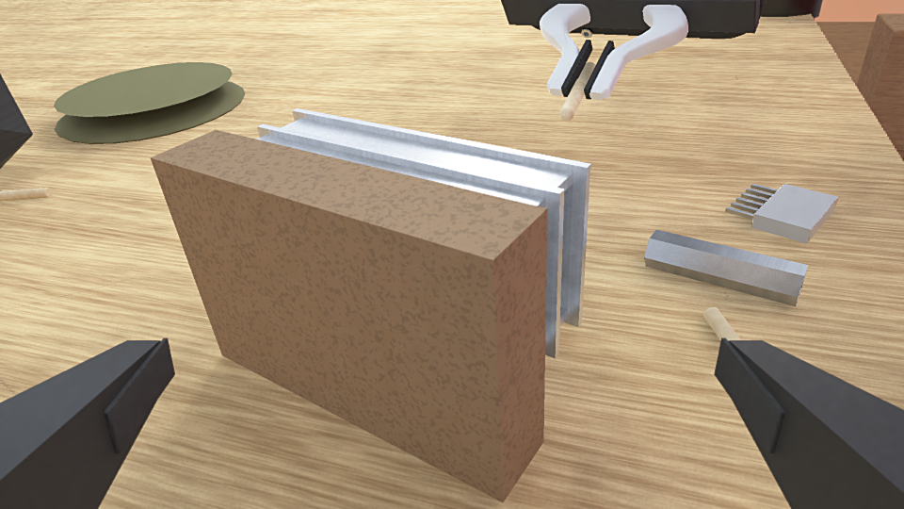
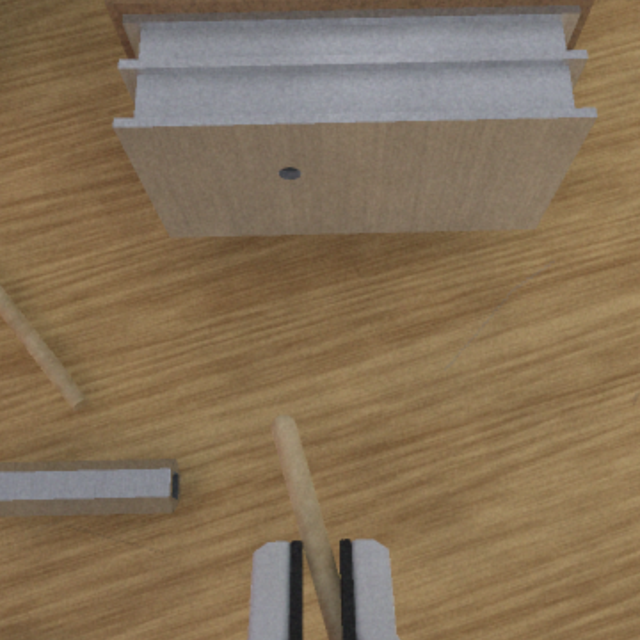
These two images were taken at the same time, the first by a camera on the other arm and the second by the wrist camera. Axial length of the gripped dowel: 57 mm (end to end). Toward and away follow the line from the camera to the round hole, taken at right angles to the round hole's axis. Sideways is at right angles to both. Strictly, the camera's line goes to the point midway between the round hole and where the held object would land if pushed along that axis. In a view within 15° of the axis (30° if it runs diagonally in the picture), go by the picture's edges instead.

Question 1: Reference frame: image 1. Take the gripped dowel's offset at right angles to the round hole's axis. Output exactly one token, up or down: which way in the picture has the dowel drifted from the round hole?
up
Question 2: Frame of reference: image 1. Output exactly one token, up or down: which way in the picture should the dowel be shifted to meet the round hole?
down
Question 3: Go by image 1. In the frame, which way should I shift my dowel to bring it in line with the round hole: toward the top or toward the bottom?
bottom
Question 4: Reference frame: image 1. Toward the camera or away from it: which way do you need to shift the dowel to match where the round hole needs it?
Away
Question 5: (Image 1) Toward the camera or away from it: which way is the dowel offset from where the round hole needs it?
Toward
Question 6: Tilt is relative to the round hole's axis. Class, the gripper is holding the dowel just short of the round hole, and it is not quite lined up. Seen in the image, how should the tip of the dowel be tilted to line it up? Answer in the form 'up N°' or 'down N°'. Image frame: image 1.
up 10°
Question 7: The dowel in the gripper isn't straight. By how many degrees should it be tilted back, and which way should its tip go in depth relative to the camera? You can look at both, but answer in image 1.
12°, tip away from the camera
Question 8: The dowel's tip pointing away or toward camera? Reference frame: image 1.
toward
